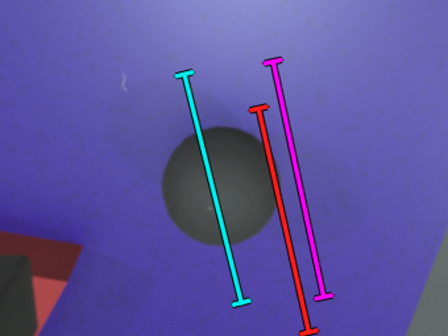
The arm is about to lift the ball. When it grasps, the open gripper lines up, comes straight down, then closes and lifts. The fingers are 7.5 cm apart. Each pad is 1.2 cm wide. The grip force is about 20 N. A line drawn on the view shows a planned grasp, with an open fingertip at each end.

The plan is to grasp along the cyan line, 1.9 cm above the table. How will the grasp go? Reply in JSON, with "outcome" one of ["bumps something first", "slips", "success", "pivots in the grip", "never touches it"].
{"outcome": "success"}
